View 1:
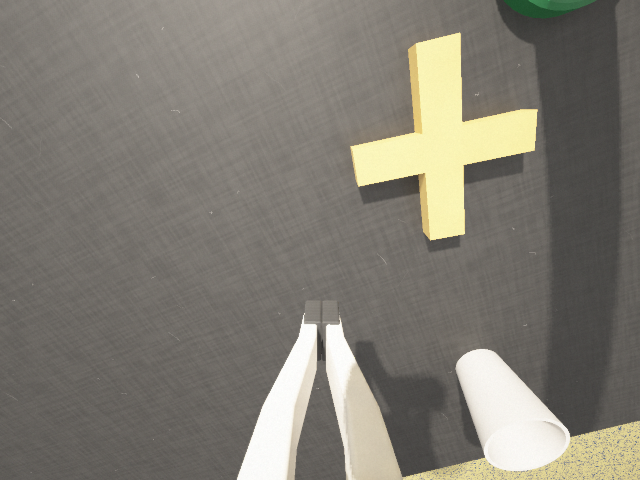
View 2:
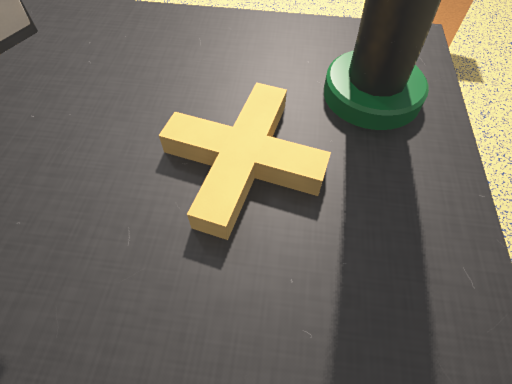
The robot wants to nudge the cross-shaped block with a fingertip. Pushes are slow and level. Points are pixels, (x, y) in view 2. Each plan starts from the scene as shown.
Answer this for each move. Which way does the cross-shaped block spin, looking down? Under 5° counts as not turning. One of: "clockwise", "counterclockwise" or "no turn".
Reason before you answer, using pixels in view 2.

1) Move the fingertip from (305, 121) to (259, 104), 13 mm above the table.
Center of mass: (243, 152)
Looking along the push, its line passes 51 mm right of the center of mass.
Pushing on the right turns it counterclockwise.
Answer: counterclockwise

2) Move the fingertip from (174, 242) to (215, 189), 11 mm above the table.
Center of mass: (243, 152)
Looking along the push, its line passes 1 mm right of the center of mass.
That leaves almost no lever to turn it.
Answer: no turn
